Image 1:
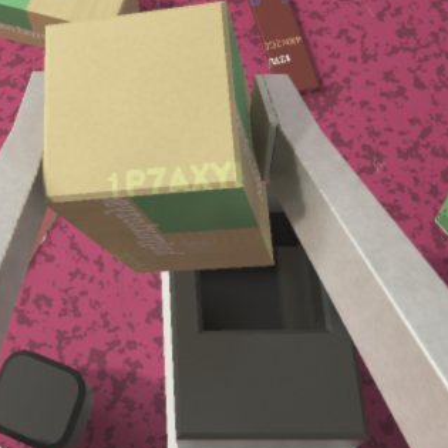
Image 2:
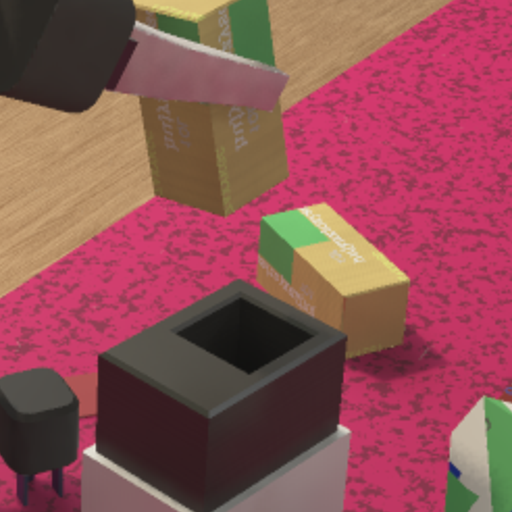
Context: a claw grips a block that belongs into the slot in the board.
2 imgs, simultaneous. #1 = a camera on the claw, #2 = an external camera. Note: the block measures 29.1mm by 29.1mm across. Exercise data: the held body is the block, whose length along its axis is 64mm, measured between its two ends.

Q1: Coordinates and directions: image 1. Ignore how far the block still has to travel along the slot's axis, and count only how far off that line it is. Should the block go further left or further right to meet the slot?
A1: right
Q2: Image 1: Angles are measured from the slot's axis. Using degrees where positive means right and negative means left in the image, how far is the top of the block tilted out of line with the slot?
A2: -7.8°
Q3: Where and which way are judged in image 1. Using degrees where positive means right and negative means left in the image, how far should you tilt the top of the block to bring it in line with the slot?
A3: 7.8°
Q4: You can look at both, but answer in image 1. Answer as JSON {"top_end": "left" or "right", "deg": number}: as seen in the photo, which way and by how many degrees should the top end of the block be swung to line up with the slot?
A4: {"top_end": "right", "deg": 7.8}
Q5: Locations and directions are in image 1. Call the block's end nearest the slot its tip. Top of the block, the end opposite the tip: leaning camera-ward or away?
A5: Camera-ward
